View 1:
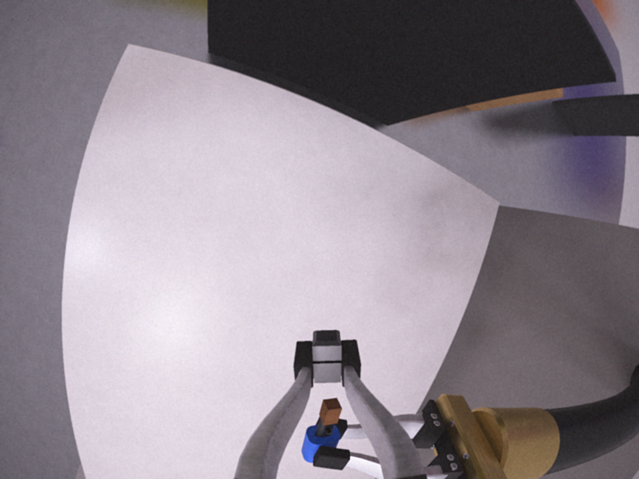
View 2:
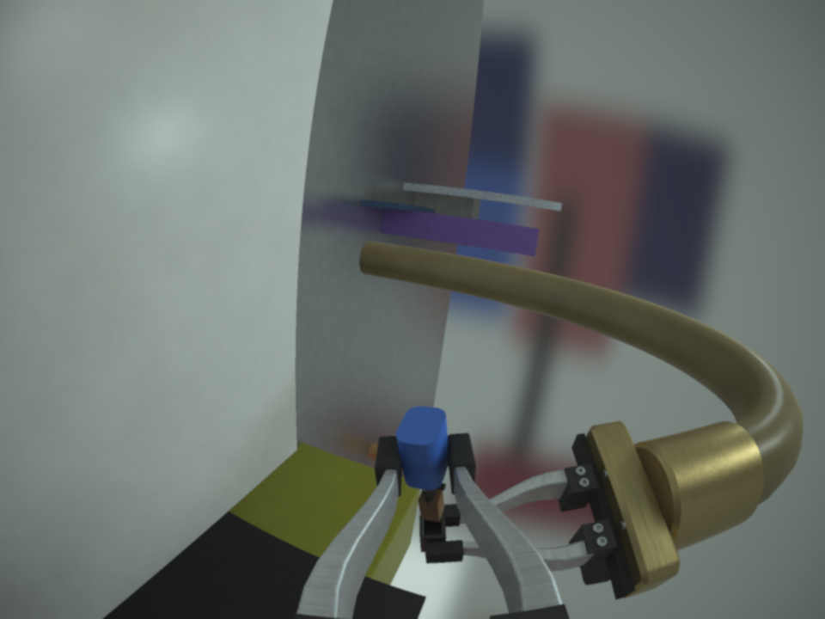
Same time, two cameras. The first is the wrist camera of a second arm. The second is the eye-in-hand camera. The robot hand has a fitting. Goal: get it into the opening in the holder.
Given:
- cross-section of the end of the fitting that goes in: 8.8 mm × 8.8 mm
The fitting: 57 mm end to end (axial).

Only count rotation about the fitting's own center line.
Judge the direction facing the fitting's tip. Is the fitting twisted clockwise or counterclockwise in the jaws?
counterclockwise
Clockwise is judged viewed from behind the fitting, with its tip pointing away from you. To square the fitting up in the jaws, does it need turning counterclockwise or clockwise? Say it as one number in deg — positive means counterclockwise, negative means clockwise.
18
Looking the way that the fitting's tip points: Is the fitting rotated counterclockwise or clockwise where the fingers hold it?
clockwise
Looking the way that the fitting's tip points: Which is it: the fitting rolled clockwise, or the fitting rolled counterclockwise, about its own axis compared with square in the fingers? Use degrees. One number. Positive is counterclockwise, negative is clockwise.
-18
